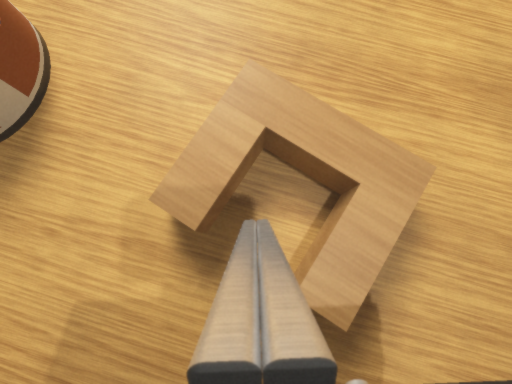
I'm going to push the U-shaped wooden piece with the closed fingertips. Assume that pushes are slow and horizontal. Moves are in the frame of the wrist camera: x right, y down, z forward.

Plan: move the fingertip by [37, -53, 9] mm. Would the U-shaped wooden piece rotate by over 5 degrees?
No.

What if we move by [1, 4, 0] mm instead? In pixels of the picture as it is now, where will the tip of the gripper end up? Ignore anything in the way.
[257, 245]
